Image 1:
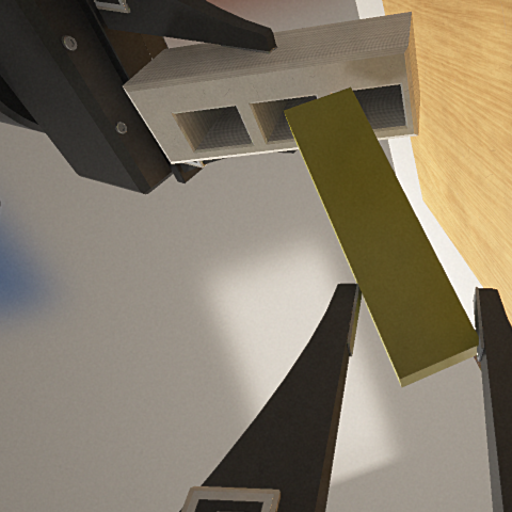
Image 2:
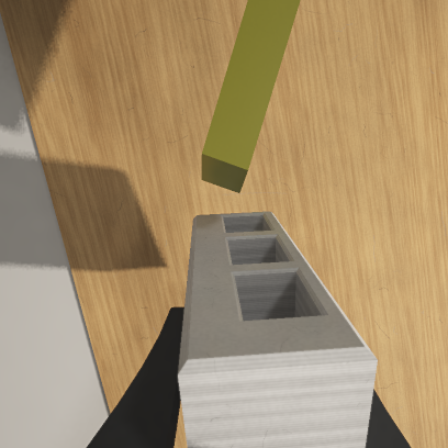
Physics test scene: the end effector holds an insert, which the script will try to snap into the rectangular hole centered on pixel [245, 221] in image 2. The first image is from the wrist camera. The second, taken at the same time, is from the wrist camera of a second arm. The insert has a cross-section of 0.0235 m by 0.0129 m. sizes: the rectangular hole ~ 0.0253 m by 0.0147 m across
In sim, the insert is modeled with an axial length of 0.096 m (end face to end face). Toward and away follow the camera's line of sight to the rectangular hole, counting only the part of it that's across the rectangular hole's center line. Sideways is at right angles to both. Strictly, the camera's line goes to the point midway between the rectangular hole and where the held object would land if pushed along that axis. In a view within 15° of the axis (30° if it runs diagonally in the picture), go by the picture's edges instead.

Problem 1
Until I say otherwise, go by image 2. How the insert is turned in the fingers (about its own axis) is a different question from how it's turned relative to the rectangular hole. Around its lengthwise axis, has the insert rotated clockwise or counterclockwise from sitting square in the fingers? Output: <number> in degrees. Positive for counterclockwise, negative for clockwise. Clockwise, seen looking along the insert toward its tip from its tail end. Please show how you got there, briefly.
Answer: Across its tip, its midline runs from (201, 168) to (243, 183)
Square in the fingers, that would run from (201, 168) to (243, 182)
So it's rolled about 1° counterclockwise
=> +1

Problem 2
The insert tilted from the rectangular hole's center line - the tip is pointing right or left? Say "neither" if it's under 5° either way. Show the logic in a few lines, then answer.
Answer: Tip at (222, 175)
30 mm back along its center line: (253, 74)
If it were straight, that would be at (215, 51)
The difference has a component of 37.0 px right
At about 3.65 px/mm, that's 37.0 / 3.65 = 10.1 mm
Its tail end leans asin(10.1 / 30) = 20° that way, so its tip points left
=> Left

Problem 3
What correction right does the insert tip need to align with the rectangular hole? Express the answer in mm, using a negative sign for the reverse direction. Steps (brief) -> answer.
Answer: Tip at (222, 175), rectangular hole at (245, 221)
Gap along the axis ≈ 16.8 mm
Pushed straight in, it lands at (225, 233)
Its miss has a component of 20.5 px left
Scale that way ≈ 3.05 px/mm
Offset = 20.5 / 3.05 = 6.7 mm
=> +6.7

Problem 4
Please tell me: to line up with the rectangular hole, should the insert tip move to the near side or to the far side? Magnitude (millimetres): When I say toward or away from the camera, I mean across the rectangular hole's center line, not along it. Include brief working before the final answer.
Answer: Image 2: tip at (222, 175), rectangular hole at (245, 221)
Image 1: tip at (322, 114), rectangular hole at (370, 110)
Let g be the gap along the axis, d the offset away from image 2's camera, and s the offset to the right in image 2
s ≈ -6.7 mm
In image 2 it looks 13.3 mm out along the axis: 0.98 g + 0.22 d + 0.01 s = 13.3
In image 1 it looks -15.5 mm across the axis (right is positive): 0.94 d + 0.35 s = -15.5
Solving: g = 16.8 mm, d = -14.0 mm
=> Far side, 14.0 mm

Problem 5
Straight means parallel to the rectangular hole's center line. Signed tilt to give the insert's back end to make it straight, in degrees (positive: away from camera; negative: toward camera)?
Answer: -25°

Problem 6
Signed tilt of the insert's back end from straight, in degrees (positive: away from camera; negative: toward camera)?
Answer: +25°
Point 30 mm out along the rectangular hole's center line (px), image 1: (361, 151)
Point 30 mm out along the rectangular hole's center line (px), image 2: (242, 123)
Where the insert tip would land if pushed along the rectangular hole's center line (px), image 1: (329, 93)
